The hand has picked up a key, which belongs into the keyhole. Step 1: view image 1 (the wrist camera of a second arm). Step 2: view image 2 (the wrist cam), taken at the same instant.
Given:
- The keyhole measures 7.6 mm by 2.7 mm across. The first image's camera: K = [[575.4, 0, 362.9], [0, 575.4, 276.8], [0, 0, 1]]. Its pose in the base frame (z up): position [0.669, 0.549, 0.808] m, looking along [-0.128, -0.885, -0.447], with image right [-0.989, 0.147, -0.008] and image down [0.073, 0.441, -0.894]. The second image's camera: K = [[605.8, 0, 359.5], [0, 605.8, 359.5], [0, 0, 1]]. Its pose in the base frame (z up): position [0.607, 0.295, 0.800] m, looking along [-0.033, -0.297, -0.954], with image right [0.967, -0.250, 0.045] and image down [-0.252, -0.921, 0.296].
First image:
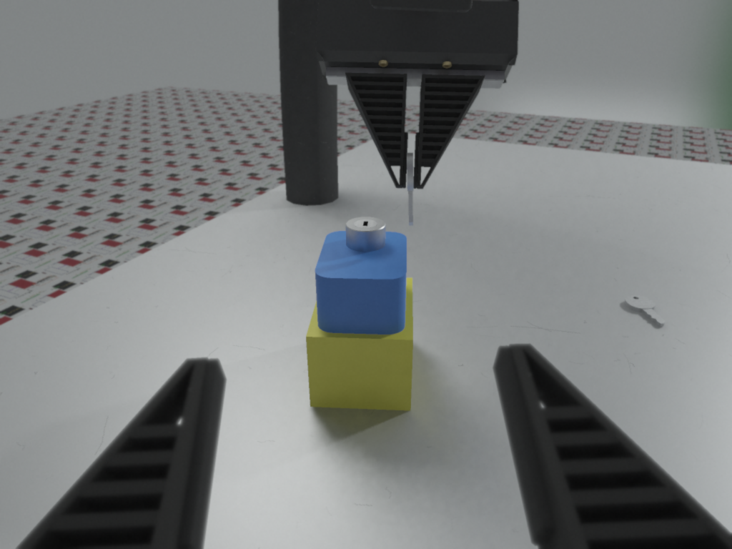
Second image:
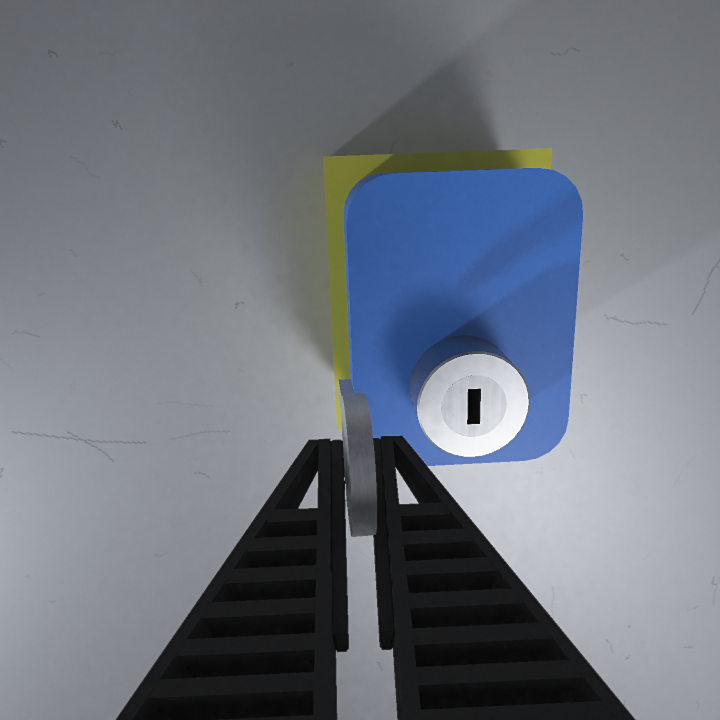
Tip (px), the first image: (411, 224)
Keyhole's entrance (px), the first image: (365, 223)
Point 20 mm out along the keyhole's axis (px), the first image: (365, 190)
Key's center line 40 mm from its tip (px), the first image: (409, 154)
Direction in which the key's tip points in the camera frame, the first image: [0.05, 0.89, 0.44]
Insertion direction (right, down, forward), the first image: [0.01, 0.89, 0.45]
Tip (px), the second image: (344, 391)
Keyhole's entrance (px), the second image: (474, 406)
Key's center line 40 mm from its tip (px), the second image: (363, 496)
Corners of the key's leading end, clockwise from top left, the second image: (338, 387), (350, 386), (350, 396), (338, 397)
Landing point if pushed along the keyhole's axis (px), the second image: (344, 388)
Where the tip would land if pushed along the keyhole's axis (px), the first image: (410, 227)
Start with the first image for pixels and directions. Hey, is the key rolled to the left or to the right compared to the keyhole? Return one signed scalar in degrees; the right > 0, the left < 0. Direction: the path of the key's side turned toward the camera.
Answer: 0
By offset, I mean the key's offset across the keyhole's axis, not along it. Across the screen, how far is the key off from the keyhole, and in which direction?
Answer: 25.7 mm to the right
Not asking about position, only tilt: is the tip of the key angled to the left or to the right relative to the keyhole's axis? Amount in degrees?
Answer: Right, 2 deg
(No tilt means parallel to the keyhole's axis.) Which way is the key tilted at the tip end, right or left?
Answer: Right
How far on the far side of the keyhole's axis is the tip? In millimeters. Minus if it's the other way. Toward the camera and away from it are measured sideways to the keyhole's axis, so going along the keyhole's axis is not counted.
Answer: -5.8
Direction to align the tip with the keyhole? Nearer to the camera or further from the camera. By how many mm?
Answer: Further, 5.8 mm
